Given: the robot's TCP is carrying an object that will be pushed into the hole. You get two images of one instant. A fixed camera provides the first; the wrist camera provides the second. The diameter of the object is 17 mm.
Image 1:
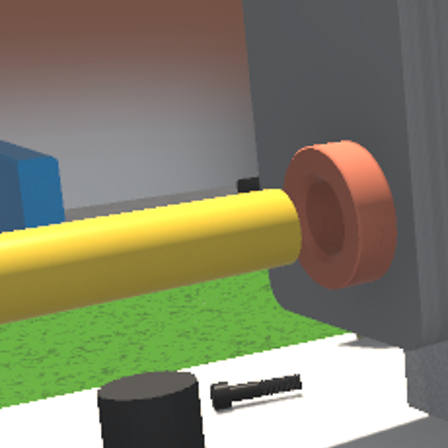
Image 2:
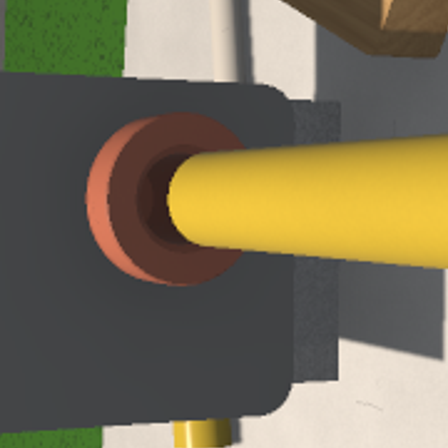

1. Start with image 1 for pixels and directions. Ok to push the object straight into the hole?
Yes. It's lined up and straight, so guide it straight in.
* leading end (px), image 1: (281, 226)
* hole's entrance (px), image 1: (319, 218)
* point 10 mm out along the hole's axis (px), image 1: (276, 226)
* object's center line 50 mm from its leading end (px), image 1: (31, 273)
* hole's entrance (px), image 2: (185, 198)
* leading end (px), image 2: (210, 199)
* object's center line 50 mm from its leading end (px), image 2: (402, 200)
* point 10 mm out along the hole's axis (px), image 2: (212, 199)
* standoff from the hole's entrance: 9.1 mm
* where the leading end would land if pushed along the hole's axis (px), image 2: (186, 198)
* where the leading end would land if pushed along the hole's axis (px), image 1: (319, 219)
